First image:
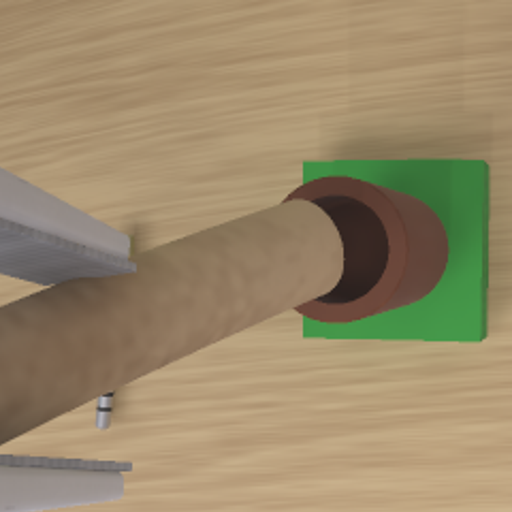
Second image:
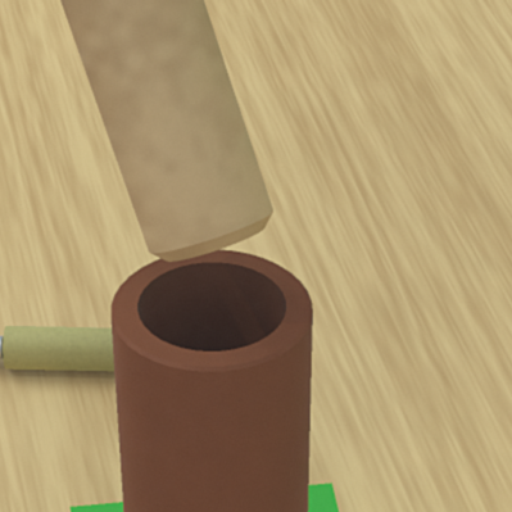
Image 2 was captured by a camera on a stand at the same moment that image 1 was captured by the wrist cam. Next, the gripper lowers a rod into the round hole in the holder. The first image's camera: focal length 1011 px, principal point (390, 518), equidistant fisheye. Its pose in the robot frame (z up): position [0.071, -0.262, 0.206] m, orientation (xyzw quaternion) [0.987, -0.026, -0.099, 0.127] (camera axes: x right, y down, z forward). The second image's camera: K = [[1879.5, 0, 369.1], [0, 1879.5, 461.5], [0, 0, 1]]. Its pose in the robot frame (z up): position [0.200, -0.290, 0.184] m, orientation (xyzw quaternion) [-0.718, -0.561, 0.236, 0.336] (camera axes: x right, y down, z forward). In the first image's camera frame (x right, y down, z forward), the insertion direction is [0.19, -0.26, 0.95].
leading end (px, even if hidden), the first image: (312, 245)
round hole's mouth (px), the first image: (334, 249)
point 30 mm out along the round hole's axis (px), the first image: (274, 250)
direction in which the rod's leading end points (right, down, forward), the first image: [0.62, -0.44, 0.65]
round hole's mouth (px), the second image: (212, 305)
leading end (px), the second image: (215, 243)
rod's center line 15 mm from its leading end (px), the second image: (170, 110)
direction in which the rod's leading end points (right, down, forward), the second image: [0.30, 0.92, 0.26]
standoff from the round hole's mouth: 7.3 mm
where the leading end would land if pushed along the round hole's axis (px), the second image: (216, 297)
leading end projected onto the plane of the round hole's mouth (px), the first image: (325, 245)
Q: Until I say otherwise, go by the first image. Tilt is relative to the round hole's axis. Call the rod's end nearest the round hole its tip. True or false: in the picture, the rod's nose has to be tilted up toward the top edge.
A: False
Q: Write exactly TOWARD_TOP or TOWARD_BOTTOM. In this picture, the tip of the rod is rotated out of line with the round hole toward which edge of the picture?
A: TOWARD_TOP
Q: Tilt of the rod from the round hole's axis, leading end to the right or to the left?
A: right
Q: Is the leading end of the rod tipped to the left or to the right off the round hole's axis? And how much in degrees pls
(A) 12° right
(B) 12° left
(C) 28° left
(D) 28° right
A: D
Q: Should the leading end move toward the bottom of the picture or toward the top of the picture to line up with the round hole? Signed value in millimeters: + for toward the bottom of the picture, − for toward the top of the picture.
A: 0.7
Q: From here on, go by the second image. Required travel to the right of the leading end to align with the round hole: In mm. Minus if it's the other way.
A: -0.5
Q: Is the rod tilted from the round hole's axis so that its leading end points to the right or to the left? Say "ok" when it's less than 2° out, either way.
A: right
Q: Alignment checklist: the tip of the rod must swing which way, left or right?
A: left
